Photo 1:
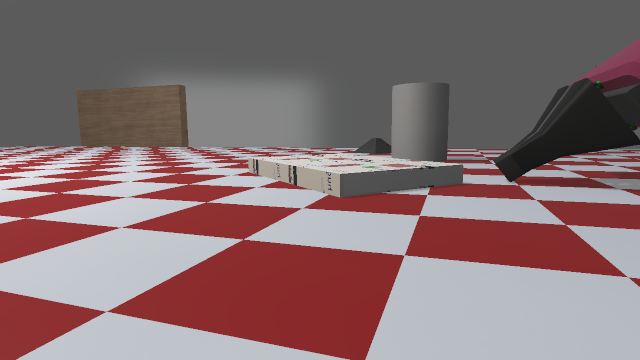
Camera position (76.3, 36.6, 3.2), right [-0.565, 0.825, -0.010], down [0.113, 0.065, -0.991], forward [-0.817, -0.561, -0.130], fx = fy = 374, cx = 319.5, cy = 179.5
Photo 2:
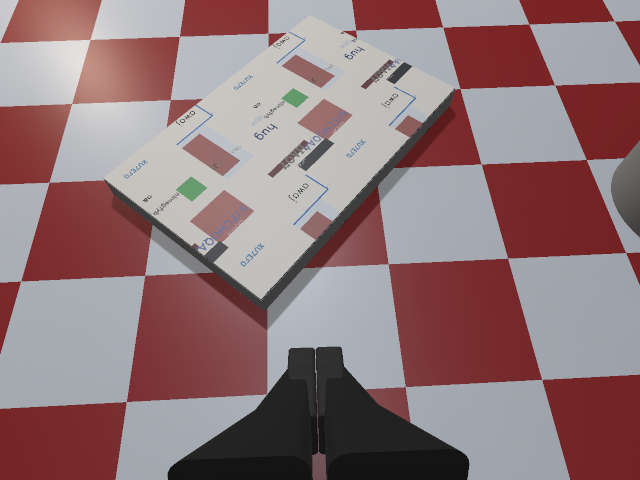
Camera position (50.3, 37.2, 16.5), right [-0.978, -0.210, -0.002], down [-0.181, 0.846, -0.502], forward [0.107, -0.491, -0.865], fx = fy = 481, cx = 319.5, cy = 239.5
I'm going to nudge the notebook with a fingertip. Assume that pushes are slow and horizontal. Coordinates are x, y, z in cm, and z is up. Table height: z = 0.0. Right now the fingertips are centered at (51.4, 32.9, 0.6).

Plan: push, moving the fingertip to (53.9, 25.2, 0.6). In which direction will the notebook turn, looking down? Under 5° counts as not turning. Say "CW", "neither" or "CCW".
CW
